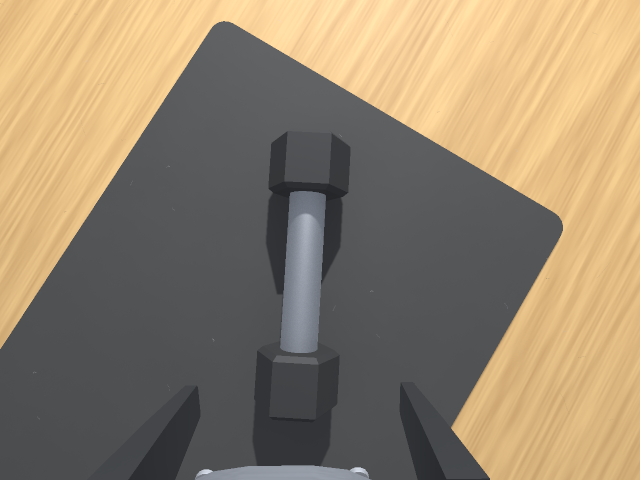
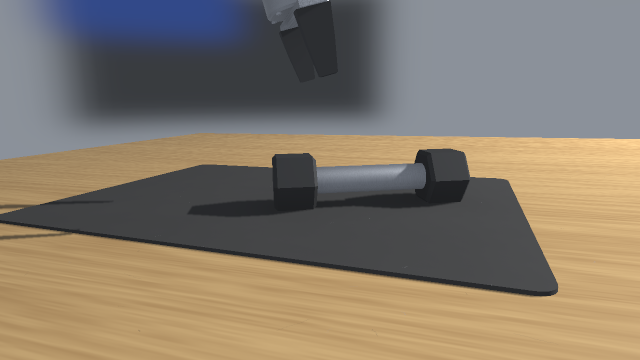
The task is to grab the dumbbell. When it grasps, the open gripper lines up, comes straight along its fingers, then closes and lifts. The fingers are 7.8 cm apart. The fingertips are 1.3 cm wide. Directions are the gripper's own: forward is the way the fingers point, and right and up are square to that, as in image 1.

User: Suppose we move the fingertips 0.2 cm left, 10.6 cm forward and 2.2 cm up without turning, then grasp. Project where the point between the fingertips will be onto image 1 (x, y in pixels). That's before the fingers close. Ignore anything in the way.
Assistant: [304, 268]

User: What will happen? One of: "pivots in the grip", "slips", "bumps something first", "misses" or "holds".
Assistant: holds
